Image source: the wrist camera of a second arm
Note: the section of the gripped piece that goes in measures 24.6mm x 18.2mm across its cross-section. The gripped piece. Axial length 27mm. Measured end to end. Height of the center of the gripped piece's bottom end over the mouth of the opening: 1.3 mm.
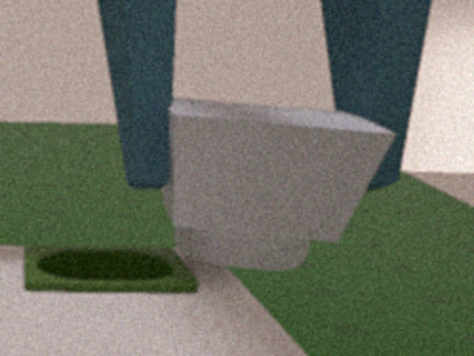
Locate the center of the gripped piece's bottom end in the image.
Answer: (237, 251)

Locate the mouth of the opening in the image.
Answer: (104, 263)

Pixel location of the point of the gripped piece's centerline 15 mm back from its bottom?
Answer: (253, 177)

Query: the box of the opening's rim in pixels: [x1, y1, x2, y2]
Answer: [37, 249, 173, 280]

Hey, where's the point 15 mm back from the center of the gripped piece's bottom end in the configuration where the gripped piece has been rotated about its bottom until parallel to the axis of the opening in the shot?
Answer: (245, 175)

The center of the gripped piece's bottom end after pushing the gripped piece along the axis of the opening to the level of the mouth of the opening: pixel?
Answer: (236, 258)

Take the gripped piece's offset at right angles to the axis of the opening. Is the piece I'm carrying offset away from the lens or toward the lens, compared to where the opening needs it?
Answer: It's offset away from the lens.

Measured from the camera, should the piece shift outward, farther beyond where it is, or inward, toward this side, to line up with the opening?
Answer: Inward

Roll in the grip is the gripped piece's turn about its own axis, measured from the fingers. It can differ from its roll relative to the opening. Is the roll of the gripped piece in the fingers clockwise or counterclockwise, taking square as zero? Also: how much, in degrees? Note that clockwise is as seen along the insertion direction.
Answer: 7.4 deg clockwise

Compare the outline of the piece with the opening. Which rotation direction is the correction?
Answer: Counterclockwise

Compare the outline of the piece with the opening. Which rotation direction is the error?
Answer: Clockwise

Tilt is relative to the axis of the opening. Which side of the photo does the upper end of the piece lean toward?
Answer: The right.

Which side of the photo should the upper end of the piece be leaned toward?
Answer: The left.

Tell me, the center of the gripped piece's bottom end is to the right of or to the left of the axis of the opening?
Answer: right

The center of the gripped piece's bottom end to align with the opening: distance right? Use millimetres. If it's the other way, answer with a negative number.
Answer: -24.5

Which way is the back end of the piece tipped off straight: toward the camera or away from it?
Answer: The back end is tipped toward the camera.

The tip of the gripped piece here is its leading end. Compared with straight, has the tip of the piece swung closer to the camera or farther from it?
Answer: farther

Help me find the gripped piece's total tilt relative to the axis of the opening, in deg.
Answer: 6.4
